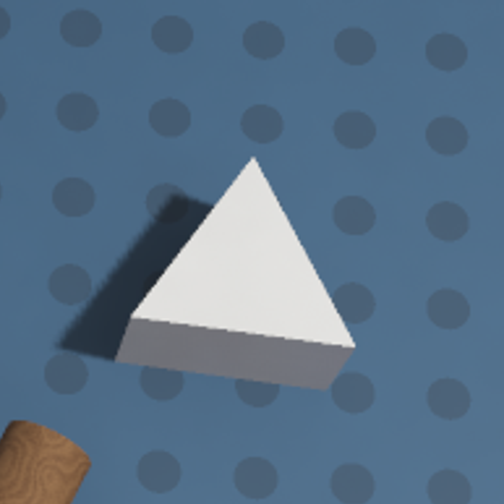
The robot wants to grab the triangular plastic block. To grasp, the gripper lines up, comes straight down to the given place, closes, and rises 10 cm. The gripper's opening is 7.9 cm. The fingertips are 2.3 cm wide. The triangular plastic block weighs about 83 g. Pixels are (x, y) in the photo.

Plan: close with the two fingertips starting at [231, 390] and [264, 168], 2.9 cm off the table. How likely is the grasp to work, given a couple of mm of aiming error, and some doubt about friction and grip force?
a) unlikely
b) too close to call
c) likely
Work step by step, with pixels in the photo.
Way in: clear.
The fingers overlap it by 1.3 cm from their tips.
Width at the pads: 6.0 cm
Once gripped, the pads press on it head-on.
Weight: about 83 g
Center of mass: [234, 297], 0.9 cm horizontally from the middle of where it's gripped
The pads can hold that.
Answer: c
